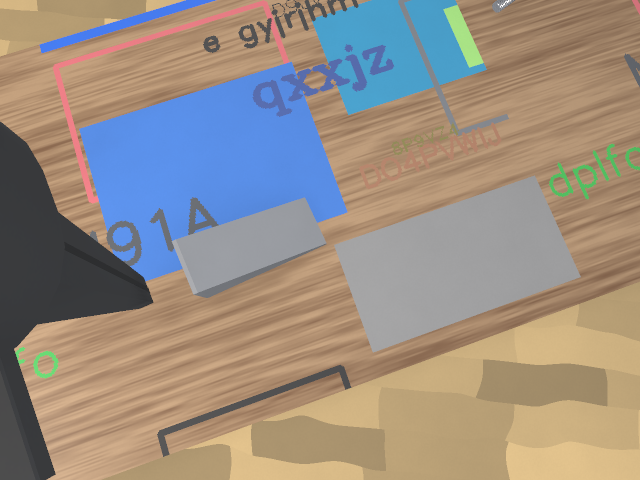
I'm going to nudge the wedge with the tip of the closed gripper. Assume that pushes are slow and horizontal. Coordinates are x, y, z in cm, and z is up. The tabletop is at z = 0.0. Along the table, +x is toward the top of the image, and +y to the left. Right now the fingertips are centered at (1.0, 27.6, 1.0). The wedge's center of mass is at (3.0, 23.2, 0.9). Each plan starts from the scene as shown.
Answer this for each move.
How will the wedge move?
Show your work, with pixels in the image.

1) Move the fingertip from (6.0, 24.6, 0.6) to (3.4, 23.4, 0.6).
Center of mass: (238, 251)
Path: (214, 194) to (235, 244)
The line of the push goes through the center of mass.
That leaves almost no lever to turn it.
Answer: It slides along with almost no turn.

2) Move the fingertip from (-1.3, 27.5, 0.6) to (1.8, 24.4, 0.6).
Center of mass: (238, 251)
Path: (145, 341) to (213, 276)
The line of the push goes through the center of mass.
That leaves almost no lever to turn it.
Answer: It slides along with almost no turn.

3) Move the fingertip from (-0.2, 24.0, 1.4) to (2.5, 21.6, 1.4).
Center of mass: (238, 251)
Path: (216, 317) to (270, 259)
Looking along the push, its line passes 1.5 cm right of the center of mass.
Pushing on the right turns it counterclockwise.
Answer: It slides, and turns counterclockwise by about 10° (seen from above).

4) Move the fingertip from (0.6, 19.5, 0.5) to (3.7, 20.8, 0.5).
Center of mass: (238, 251)
Path: (313, 302) to (286, 238)
Looking along the push, its line passes 2.4 cm right of the center of mass.
Pushing on the right turns it counterclockwise.
Answer: It slides, and turns counterclockwise by about 25° (seen from above).

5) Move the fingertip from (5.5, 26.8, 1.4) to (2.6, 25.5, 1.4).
Center of mass: (238, 251)
Path: (163, 198) to (188, 257)
Looking along the push, its line passes 2.2 cm right of the center of mass.
Pushing on the right turns it counterclockwise.
Answer: It slides, and turns counterclockwise by about 20° (seen from above).

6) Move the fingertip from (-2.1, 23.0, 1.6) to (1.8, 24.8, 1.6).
Center of mass: (238, 251)
Path: (235, 359) to (199, 274)
Looking along the push, its line passes 2.0 cm left of the center of mass.
Pushing on the left turns it clockwise.
Answer: It slides, and turns clockwise by about 20° (seen from above).
